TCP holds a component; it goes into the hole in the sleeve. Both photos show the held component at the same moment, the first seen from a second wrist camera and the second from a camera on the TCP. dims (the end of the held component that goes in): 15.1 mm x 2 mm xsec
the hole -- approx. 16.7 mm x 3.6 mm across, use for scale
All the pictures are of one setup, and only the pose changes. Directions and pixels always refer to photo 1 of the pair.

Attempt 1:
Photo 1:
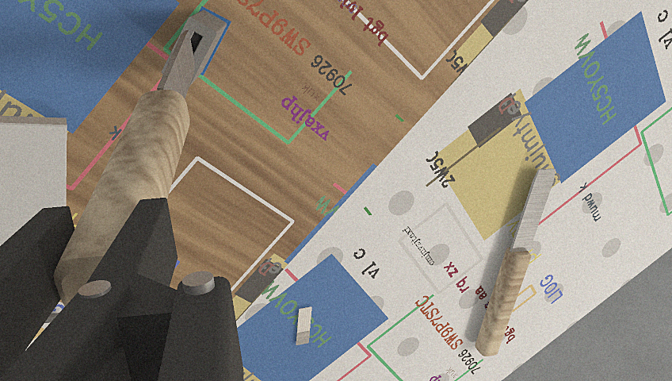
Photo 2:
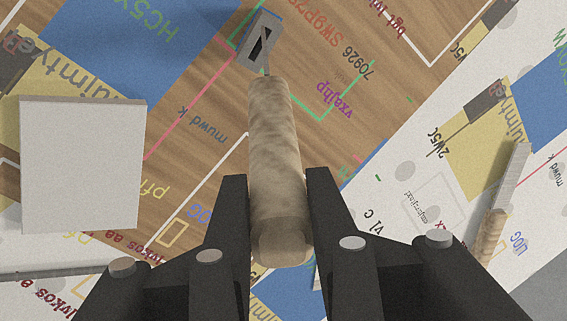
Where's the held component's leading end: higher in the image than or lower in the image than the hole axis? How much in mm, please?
3 mm higher
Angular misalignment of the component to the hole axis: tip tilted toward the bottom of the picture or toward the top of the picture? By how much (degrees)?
12° up
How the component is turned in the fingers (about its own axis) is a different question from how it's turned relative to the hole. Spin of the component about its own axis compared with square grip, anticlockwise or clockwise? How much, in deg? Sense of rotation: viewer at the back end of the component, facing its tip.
0°

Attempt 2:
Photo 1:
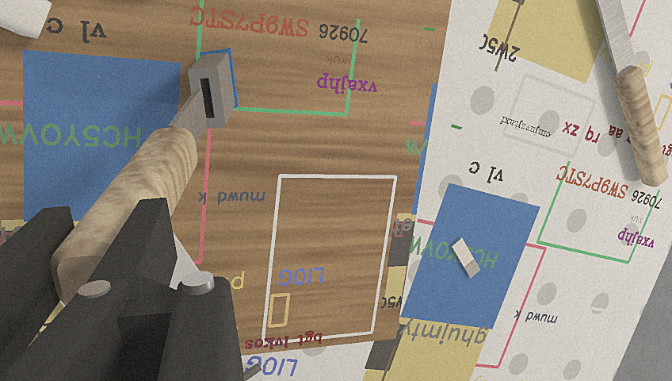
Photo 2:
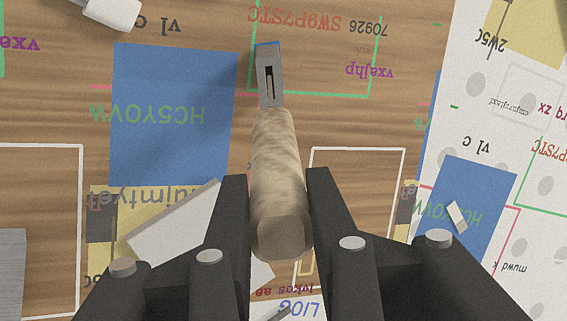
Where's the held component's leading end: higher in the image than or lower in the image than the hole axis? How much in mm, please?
0 mm
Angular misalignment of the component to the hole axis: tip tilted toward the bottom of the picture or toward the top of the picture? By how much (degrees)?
0°
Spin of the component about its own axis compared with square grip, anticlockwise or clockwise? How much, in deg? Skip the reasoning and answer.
0°

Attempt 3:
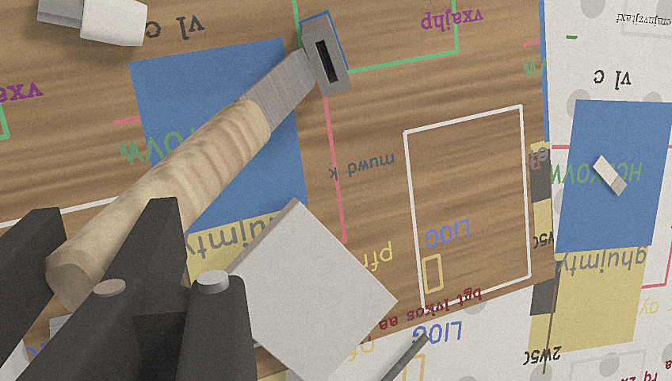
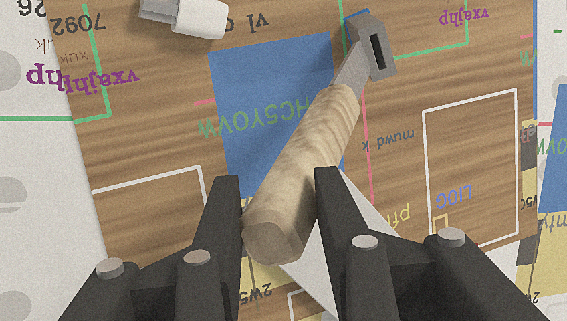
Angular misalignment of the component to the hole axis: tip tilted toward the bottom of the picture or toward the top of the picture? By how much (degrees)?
7° up
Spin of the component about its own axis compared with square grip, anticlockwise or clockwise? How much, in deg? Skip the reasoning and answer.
22° anticlockwise
